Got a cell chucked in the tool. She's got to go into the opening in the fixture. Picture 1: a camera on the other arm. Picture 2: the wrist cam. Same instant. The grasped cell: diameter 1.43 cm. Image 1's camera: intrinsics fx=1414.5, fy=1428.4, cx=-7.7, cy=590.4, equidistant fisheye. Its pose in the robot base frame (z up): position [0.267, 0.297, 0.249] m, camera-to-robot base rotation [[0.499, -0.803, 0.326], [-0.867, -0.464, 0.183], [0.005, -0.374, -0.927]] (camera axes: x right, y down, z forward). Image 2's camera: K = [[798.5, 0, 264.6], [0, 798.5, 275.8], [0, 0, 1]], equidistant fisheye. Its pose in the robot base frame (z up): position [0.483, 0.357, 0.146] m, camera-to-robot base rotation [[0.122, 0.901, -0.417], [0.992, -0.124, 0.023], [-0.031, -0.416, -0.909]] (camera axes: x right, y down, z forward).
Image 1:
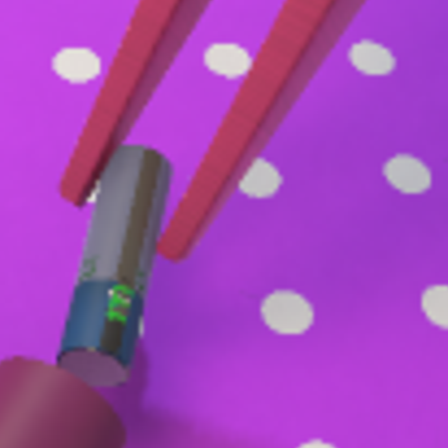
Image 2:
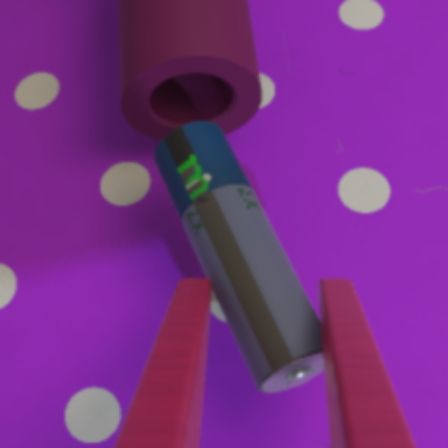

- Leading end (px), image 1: [92, 368]
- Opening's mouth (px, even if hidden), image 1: [59, 408]
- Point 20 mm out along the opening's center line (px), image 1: [109, 329]
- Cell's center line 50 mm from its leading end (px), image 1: [139, 165]
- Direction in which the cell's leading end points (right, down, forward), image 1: [-0.23, 0.91, -0.36]
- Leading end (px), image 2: [188, 145]
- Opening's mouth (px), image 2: [191, 102]
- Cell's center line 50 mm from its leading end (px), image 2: [298, 373]
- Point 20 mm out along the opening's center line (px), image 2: [199, 187]
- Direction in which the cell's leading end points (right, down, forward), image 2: [-0.40, -0.82, 0.40]
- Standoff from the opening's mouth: 1.05 cm
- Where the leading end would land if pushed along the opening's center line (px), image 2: [184, 102]
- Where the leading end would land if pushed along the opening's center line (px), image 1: [66, 410]
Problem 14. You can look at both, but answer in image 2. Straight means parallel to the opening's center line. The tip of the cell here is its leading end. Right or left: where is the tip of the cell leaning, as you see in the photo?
left
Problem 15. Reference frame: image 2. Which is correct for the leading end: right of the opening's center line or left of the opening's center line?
Left
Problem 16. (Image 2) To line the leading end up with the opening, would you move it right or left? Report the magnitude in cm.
Right, 0.15 cm
